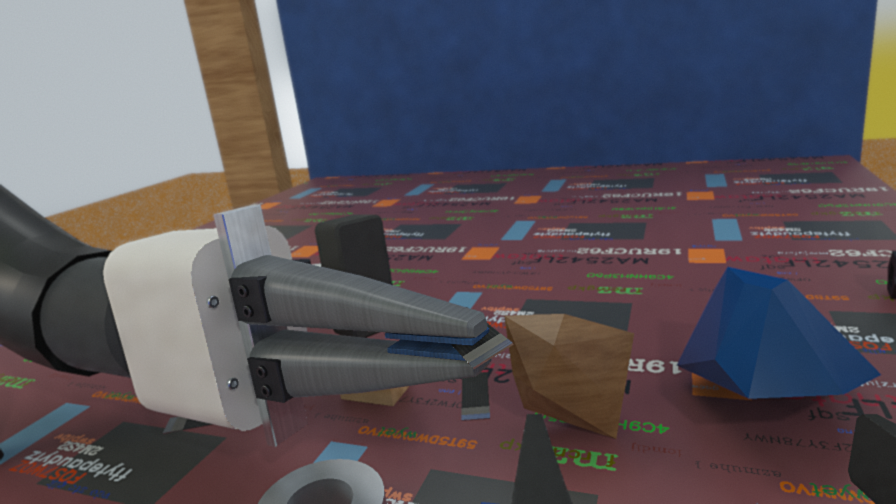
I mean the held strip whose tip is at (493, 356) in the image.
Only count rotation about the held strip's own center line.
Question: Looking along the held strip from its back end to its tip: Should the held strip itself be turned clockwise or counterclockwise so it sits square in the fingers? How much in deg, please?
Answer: Counterclockwise, 19 deg
